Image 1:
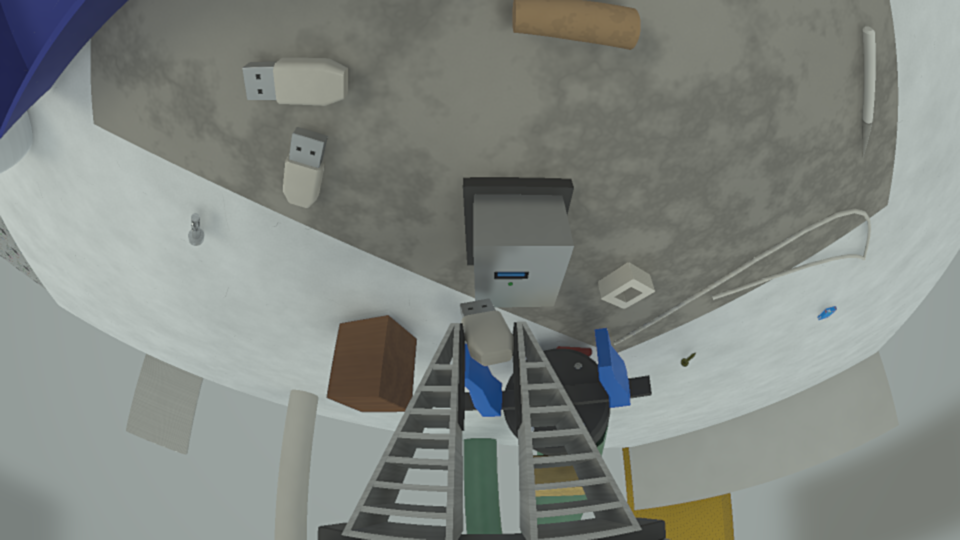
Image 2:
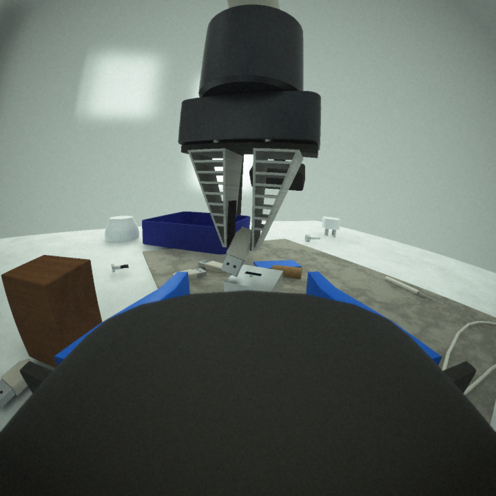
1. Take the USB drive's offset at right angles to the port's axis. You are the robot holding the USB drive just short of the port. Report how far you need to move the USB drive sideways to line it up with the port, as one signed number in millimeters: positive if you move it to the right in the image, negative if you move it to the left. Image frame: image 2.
+18 mm
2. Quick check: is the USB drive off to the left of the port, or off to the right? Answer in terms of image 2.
It's off to the left.
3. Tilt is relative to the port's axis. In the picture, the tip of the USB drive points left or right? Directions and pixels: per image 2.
left
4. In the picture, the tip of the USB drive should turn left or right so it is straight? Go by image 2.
right
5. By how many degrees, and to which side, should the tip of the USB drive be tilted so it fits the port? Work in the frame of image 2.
21° to the right
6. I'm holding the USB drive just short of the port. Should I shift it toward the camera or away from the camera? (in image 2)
I should shift it away from the camera.
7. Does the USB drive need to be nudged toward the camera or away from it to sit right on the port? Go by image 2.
Away from it
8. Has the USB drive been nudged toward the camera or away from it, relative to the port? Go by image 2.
Toward it
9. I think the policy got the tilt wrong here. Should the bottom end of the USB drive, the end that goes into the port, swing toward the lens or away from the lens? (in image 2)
away
